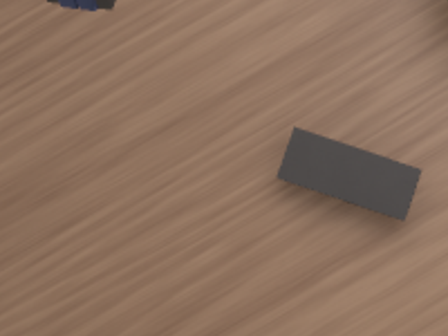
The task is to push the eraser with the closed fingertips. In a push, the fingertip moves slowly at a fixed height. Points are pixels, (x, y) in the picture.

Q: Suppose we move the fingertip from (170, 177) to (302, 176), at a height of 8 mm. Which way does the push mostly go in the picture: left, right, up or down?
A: right

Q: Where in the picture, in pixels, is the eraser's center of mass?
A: (350, 174)

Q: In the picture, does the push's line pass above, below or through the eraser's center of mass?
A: Through it

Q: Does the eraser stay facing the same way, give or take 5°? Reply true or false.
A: true
